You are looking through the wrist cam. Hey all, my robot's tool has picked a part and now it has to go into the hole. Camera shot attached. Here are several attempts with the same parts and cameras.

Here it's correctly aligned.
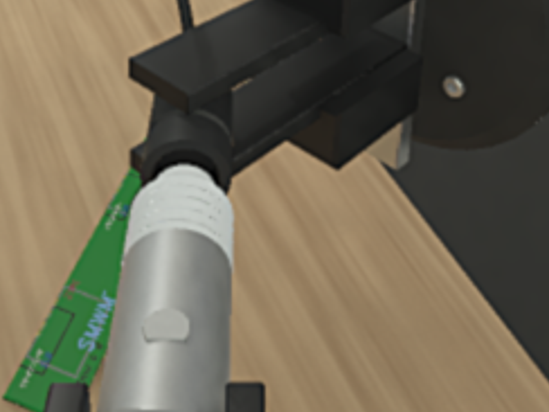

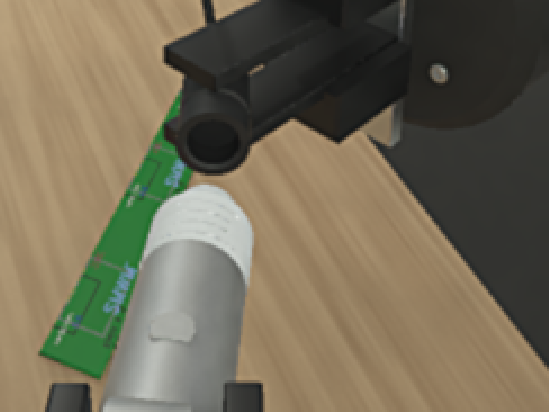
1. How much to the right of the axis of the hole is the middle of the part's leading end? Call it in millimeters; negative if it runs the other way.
-0.4

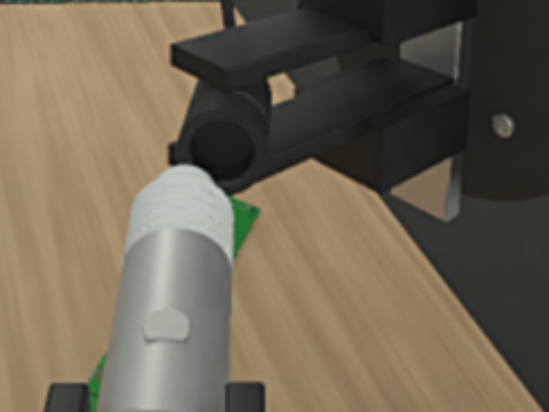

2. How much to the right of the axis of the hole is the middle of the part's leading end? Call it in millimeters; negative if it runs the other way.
-4.4
